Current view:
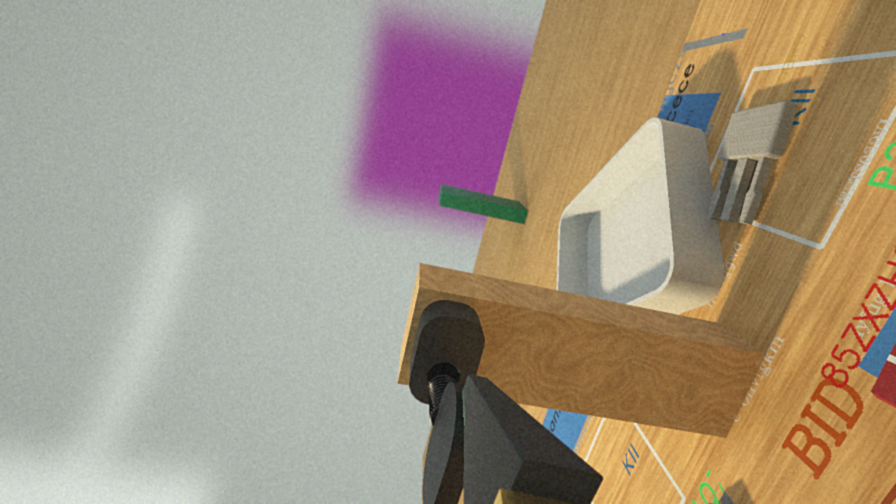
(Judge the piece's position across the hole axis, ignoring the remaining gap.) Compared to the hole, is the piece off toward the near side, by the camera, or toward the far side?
Toward the far side, 1.8 mm.
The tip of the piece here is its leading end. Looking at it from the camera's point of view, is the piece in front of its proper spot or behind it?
behind
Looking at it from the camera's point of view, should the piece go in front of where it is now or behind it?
front
